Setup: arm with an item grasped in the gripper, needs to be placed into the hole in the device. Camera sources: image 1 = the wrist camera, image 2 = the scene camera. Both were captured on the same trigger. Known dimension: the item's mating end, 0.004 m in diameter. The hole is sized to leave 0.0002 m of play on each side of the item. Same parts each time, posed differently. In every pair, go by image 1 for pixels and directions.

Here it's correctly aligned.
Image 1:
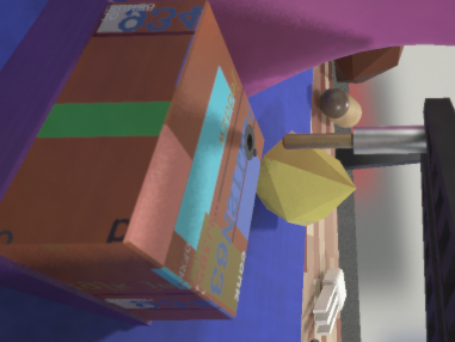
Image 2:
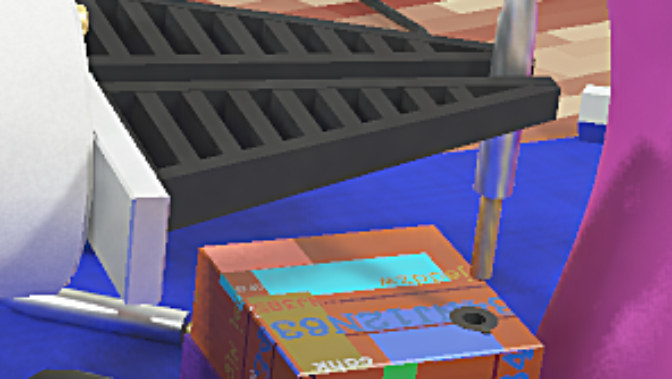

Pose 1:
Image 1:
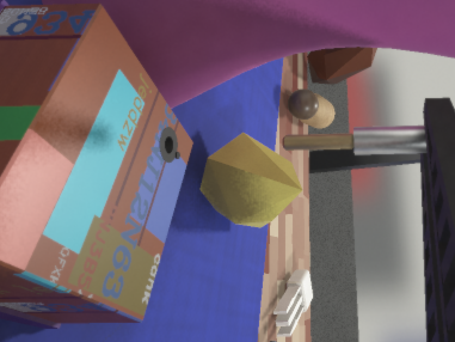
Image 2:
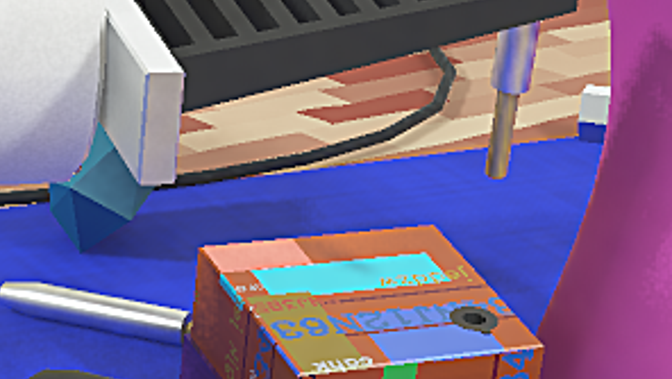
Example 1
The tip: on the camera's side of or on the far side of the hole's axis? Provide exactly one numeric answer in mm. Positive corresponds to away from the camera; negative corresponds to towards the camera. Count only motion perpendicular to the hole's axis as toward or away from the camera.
0.0
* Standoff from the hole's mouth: 29.5 mm
